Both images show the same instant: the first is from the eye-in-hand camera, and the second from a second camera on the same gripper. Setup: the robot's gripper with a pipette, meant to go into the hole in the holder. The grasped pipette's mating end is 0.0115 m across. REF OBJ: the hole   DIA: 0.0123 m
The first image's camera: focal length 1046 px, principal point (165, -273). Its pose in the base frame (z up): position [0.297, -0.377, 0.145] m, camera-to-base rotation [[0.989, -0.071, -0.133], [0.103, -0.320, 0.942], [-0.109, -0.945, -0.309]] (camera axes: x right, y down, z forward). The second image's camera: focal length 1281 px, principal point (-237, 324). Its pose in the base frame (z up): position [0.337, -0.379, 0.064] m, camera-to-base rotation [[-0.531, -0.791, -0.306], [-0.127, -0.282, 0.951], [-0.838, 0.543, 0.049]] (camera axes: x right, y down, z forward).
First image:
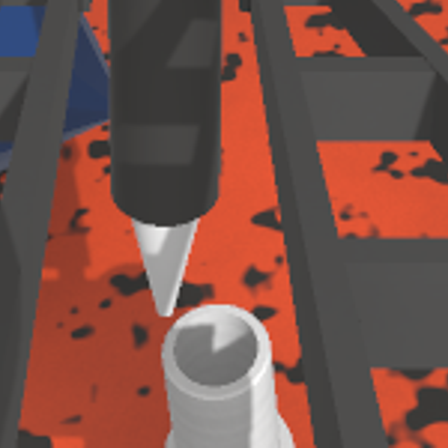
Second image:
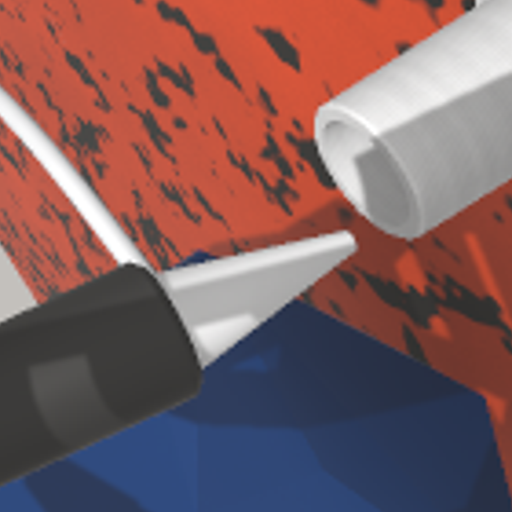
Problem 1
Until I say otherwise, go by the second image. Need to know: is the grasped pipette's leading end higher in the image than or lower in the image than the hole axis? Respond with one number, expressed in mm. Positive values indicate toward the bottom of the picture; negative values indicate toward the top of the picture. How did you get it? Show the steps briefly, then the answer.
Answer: Tip at (350, 240), hole at (364, 173)
Gap along the axis ≈ 2.5 mm
Pushed straight in, it lands at (370, 227)
Its miss has a component of 48.6 px toward the bottom of the picture
Scale that way ≈ 10.06 px/mm
Offset = 48.6 / 10.06 = 4.8 mm
=> 4.8
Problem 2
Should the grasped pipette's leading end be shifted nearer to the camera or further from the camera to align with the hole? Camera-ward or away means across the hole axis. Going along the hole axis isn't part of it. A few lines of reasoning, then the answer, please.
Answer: The second image: tip at (350, 240), hole at (364, 173)
The first image: tip at (165, 310), hole at (215, 347)
Let g be the gap along the axis, d the offset away from the second image's camera, and s the offset downward in the second image
s ≈ 4.8 mm
In the second image it looks 4.9 mm out along the axis: 0.93 g + 0.37 d - 0.01 s = 4.9
In the first image it looks 5.6 mm out along the axis: 0.66 g + 0.71 d - 0.23 s = 5.6
Solving: g = 2.5 mm, d = 7.1 mm
=> Nearer
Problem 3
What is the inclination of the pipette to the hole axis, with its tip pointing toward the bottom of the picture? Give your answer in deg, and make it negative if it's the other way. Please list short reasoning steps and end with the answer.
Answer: Tip at (350, 240)
30 mm back along its center line: (84, 365)
If it were straight, that would be at (104, 396)
The difference has a component of 37.7 px toward the top of the picture
At about 9.63 px/mm, that's 37.7 / 9.63 = 3.9 mm
Its rear end leans asin(3.9 / 30) = 7° that way, so its tip points toward the bottom of the picture
=> 7
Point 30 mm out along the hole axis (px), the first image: (195, 180)
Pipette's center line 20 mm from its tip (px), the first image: (165, 194)
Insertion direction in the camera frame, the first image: [0.11, 0.94, 0.31]
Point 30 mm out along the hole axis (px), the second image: (106, 338)
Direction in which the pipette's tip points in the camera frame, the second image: [0.89, -0.43, -0.10]
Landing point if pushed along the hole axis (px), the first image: (167, 323)
